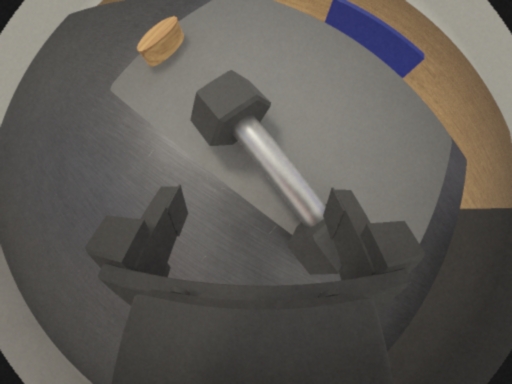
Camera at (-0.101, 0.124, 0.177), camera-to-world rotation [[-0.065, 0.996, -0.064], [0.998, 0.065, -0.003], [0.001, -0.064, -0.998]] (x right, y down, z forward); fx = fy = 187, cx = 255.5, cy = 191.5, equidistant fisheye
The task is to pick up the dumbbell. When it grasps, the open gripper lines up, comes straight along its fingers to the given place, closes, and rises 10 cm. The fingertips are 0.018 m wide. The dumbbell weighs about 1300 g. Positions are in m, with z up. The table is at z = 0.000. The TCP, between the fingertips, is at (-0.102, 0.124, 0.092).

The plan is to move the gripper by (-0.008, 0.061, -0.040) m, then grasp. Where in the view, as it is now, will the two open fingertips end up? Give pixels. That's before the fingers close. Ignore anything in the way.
(295, 195) and (376, 196)

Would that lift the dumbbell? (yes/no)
no

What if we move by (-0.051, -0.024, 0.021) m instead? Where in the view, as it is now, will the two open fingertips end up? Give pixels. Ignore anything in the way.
(141, 87) and (286, 75)

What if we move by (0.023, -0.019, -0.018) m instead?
(165, 236) and (279, 242)

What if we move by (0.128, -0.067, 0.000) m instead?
(117, 353) and (195, 379)

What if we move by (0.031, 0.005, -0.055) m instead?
(215, 241) and (303, 242)

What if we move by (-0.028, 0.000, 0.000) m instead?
(191, 143) and (327, 146)

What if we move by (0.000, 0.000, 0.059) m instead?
(83, 191) and (428, 197)

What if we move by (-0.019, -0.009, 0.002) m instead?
(171, 159) and (312, 160)

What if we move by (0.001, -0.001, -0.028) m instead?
(199, 201) and (307, 203)
